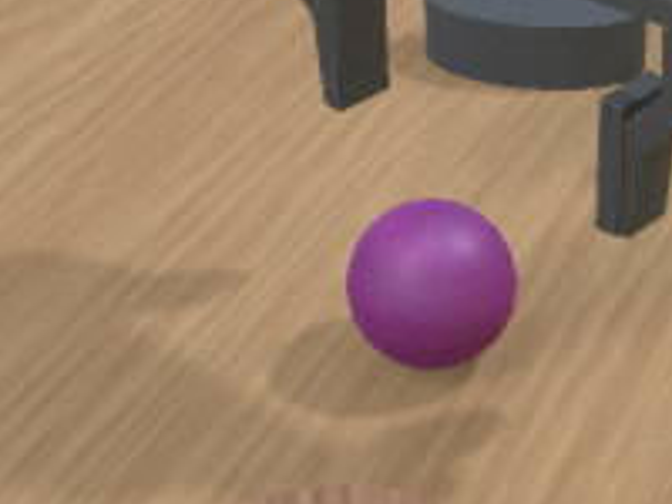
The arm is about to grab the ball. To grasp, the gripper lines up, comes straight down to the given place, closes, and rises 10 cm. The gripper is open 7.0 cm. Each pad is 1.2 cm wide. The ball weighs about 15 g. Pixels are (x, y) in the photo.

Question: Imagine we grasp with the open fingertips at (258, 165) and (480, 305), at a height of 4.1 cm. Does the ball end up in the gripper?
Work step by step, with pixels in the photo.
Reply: Way in: clear.
Between the pads: nothing. They close 1.0 cm short of it.
Answer: No.
